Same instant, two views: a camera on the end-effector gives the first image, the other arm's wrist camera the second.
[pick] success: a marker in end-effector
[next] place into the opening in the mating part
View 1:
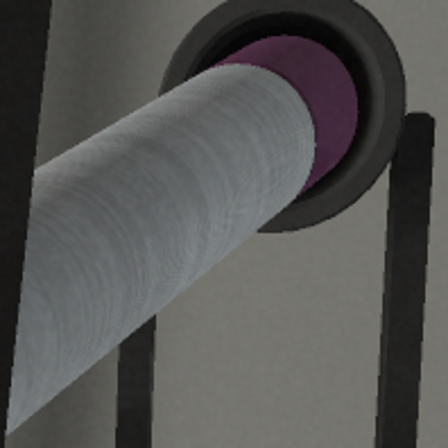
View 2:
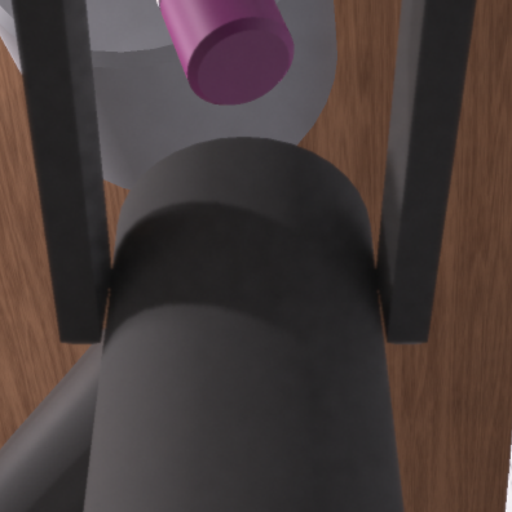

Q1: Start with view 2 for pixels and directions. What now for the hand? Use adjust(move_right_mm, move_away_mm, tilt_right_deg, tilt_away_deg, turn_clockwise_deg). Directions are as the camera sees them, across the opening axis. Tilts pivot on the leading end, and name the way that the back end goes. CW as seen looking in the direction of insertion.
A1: adjust(0.0, -0.2, 17, 11, 0)
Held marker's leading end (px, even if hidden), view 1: (285, 110)
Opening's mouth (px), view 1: (279, 110)
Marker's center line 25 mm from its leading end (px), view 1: (192, 175)
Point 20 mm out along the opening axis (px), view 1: (283, 112)
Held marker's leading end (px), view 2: (243, 68)
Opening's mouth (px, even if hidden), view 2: (243, 238)
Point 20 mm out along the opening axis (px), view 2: (243, 120)
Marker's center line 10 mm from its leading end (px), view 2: (219, 13)
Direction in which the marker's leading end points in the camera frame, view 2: [0.30, 0.83, -0.48]
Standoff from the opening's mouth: 31 mm
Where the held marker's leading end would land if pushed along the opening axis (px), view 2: (243, 240)
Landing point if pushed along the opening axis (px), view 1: (279, 108)
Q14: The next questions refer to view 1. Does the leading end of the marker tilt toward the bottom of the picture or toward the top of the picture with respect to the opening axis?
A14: Up
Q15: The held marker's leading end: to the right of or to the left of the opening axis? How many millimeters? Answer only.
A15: 0 mm
